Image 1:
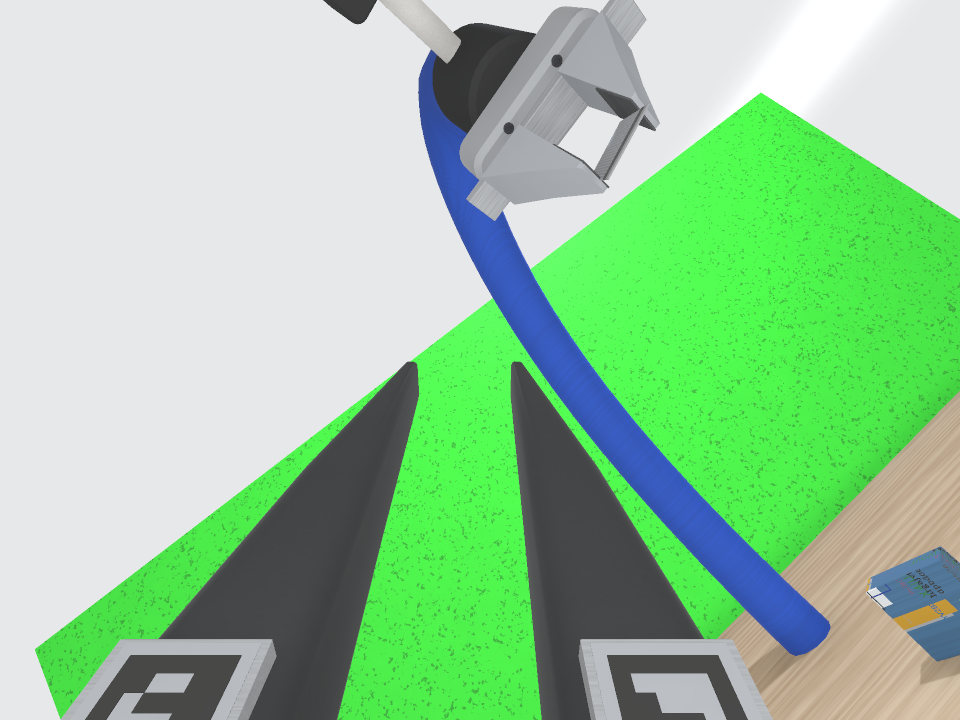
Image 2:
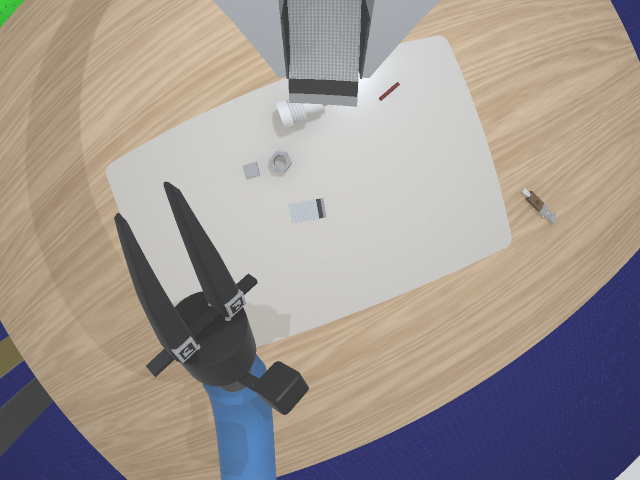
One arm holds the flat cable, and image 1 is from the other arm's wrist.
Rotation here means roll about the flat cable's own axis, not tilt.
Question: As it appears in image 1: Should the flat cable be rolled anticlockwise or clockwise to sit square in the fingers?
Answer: Clockwise
